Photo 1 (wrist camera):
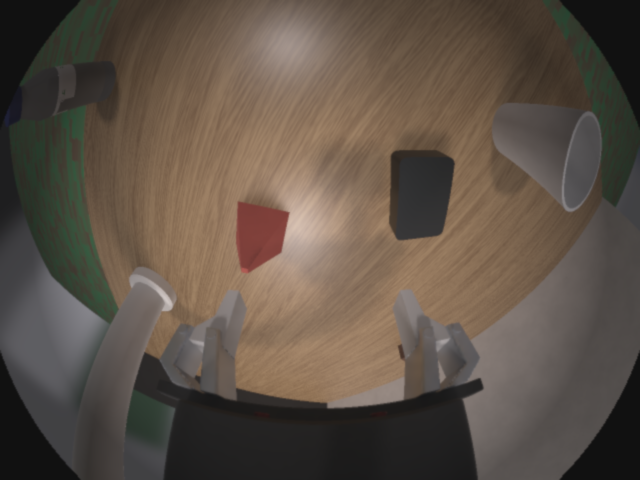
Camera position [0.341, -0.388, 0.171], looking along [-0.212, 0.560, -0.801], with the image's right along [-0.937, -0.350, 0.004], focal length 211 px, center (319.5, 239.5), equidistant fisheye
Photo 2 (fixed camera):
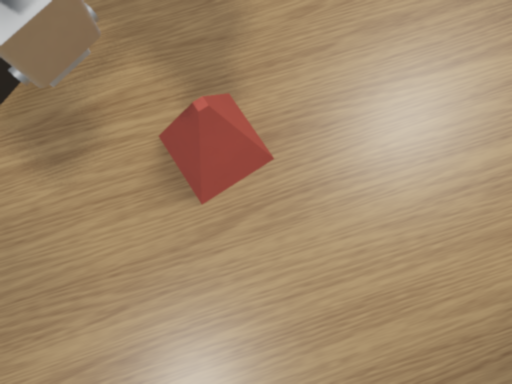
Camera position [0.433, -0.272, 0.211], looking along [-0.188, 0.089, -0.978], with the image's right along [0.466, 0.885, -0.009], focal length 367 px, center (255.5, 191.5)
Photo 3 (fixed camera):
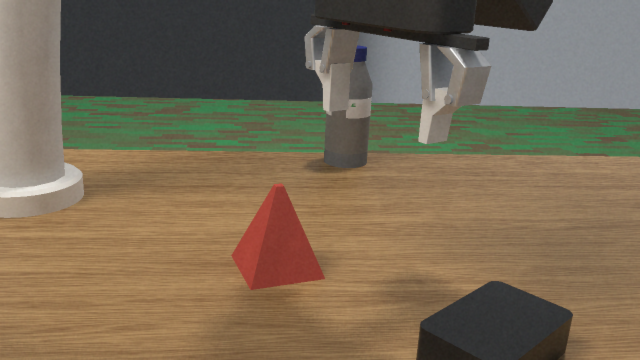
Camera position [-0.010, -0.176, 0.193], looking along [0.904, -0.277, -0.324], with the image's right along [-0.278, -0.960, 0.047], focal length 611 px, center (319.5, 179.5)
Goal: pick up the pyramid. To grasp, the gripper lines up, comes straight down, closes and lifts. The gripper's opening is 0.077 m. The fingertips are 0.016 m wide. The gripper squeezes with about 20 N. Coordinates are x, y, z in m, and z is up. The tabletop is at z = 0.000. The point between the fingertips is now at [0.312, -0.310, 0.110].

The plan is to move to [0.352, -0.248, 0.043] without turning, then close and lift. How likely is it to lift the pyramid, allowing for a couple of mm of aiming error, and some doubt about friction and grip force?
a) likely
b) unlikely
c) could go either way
c
